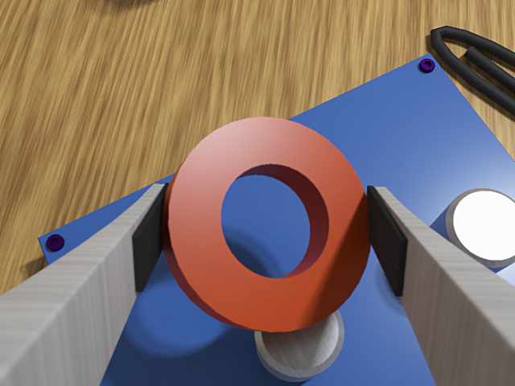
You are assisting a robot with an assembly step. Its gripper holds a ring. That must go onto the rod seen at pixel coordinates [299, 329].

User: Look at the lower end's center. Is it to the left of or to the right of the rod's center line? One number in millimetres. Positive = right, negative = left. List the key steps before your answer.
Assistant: Lower end at (260, 227), rod at (299, 329)
Gap along the axis ≈ 12.7 mm
Pushed straight on, it lands at (260, 240)
Its miss has a component of 37.3 px left
Scale that way ≈ 3.43 px/mm
Offset = 37.3 / 3.43 = 10.9 mm
So: -10.9
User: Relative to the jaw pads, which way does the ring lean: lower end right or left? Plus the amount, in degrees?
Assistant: left, 20°
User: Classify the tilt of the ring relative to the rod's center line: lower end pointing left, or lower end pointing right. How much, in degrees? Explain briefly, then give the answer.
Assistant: Lower end at (260, 227)
10 mm back along its center line: (273, 221)
If it were straight, that would be at (260, 215)
The difference has a component of 13.0 px right
At about 3.82 px/mm, that's 13.0 / 3.82 = 3.4 mm
Its top leans asin(3.4 / 10) = 20° that way, so its lower end points left
So: left, 20°
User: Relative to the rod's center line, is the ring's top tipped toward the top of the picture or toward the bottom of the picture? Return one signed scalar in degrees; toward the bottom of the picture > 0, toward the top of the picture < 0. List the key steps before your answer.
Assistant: Lower end at (260, 227)
10 mm back along its center line: (273, 221)
If it were straight, that would be at (260, 215)
The difference has a component of 5.2 px toward the bottom of the picture
At about 3.61 px/mm, that's 5.2 / 3.61 = 1.4 mm
Its top leans asin(1.4 / 10) = 8° that way, so its lower end points toward the top of the picture
So: 8
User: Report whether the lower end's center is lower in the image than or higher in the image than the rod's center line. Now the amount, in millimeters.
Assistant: higher, 26.1 mm
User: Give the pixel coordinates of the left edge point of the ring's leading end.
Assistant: (160, 221)
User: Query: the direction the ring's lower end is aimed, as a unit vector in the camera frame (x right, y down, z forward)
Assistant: [-0.33, 0.21, 0.92]
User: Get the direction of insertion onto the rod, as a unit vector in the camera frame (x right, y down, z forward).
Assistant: [0.01, 0.37, 0.93]
